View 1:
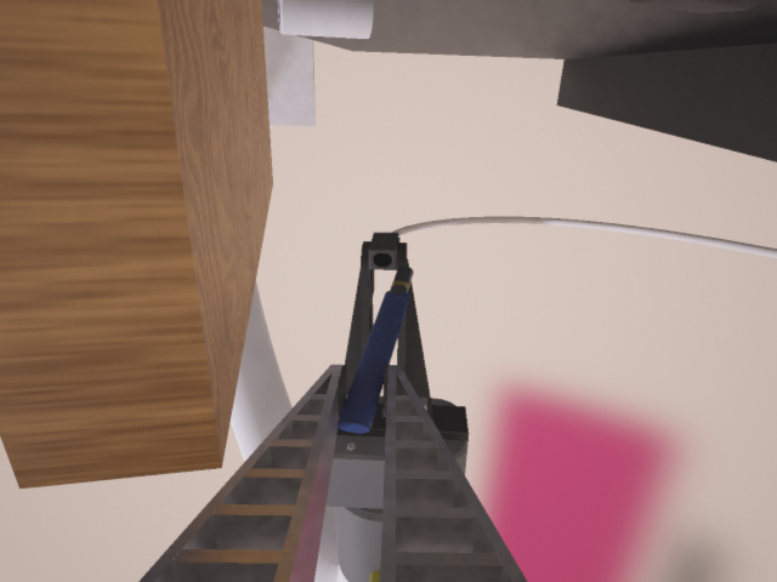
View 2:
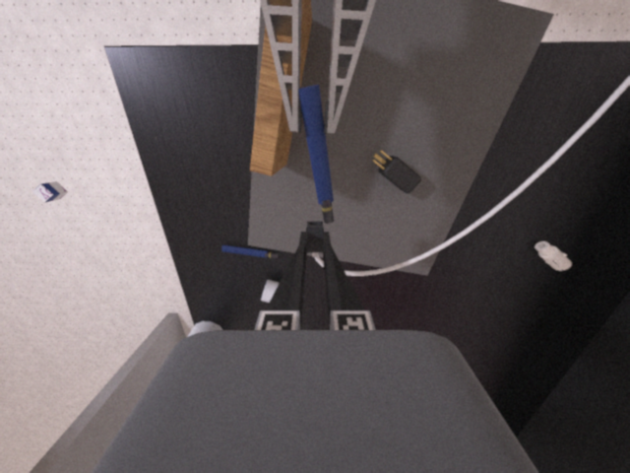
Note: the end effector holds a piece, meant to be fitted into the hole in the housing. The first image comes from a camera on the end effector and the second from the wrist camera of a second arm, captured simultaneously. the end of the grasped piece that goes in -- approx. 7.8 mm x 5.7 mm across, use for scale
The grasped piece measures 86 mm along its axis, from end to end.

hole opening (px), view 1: x=382, y=260
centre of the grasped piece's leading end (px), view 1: x=405, y=271
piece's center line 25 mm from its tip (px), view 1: x=393, y=306
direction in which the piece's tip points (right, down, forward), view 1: [0.22, -0.62, 0.75]
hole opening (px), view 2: x=314, y=223
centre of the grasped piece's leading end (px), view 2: x=329, y=221
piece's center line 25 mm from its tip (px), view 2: x=324, y=192
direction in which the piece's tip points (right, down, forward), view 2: [0.16, 0.75, 0.64]
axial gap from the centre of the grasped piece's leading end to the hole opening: 3.4 mm
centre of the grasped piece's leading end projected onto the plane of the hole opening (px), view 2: x=328, y=225
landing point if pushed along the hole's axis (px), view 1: x=405, y=268
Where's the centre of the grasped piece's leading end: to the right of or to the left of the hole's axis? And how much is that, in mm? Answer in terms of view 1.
11.1 mm right
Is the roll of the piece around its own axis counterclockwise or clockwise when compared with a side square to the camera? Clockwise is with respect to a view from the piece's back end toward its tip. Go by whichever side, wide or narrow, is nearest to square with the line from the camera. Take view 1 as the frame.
counterclockwise
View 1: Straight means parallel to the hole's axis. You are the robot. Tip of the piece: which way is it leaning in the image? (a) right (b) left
a
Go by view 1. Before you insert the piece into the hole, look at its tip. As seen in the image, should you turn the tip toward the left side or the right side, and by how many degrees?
The left side, 8 degrees
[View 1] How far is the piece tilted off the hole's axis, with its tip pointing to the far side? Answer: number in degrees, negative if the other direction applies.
-15
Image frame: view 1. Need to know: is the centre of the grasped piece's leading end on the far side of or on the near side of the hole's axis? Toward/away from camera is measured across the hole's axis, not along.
far side
